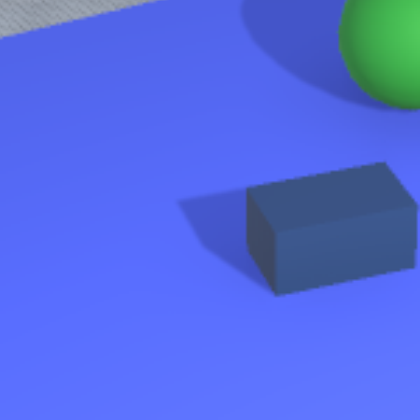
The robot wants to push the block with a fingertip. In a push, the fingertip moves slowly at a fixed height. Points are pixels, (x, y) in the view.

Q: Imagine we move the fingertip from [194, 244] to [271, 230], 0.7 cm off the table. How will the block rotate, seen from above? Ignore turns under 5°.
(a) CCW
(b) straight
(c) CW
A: c

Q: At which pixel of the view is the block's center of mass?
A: [331, 227]

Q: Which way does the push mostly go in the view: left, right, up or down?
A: right
